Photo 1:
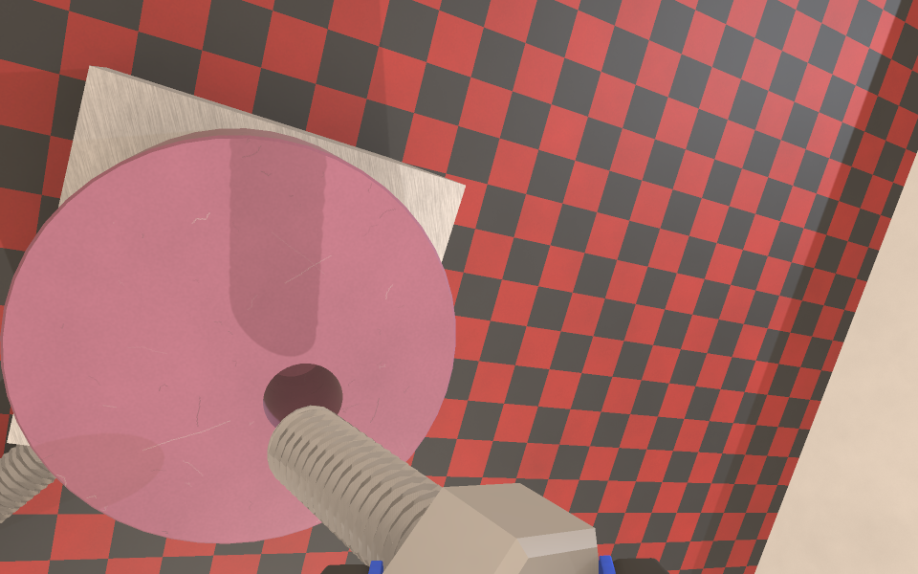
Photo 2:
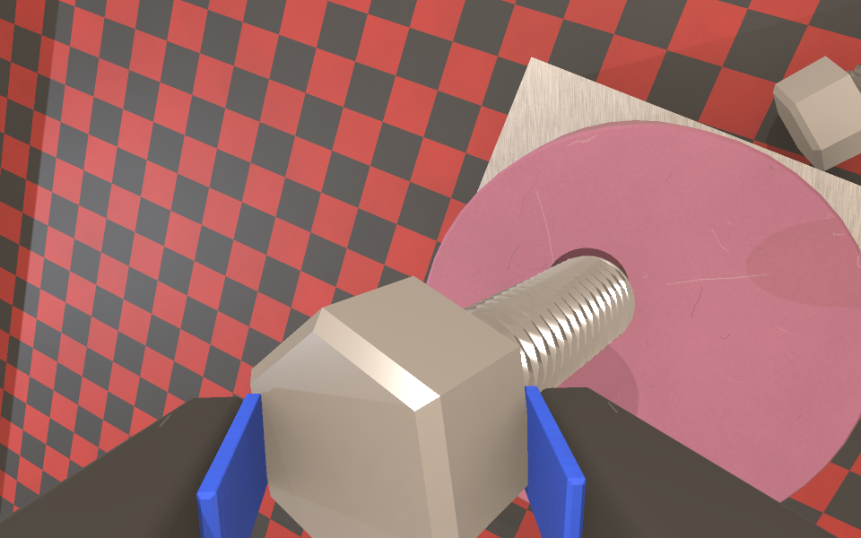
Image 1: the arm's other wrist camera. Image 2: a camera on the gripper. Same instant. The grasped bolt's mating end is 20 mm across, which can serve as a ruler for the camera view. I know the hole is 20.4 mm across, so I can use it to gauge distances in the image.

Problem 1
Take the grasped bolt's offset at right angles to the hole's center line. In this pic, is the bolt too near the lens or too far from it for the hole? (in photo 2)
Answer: Too near

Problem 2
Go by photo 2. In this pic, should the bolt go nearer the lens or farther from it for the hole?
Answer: Farther

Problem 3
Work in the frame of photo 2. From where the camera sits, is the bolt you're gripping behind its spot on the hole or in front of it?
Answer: In front

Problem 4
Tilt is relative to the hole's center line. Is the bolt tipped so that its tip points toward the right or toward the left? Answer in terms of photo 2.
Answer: Its tip points toward the right.

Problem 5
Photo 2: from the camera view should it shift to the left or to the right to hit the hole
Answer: to the left

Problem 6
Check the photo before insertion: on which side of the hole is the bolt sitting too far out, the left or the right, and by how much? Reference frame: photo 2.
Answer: The right, 1.4 mm

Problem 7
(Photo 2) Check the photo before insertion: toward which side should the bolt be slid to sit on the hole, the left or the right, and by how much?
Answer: The left, 1.4 mm
